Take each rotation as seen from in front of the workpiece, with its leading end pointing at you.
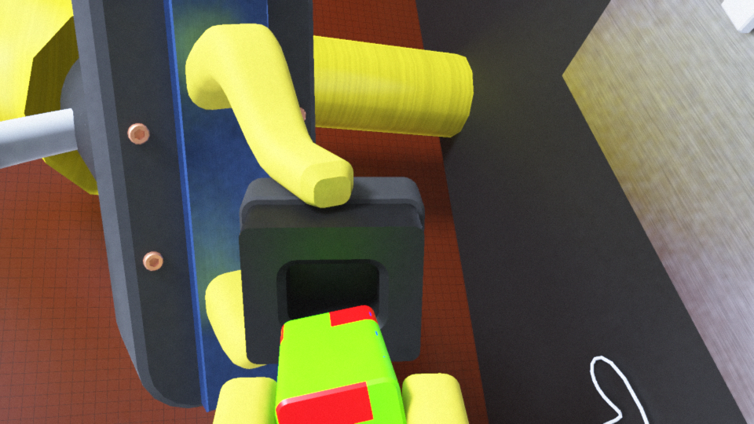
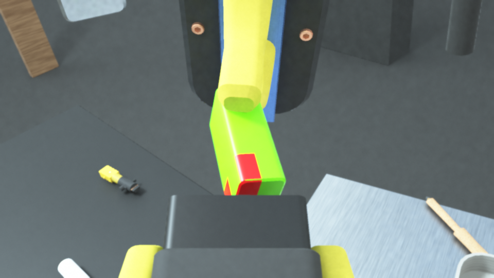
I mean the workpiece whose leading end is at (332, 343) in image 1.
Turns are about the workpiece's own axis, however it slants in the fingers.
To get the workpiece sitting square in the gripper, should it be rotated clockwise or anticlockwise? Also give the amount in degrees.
10.5° anticlockwise

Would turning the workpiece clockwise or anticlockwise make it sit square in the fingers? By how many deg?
10.5° anticlockwise
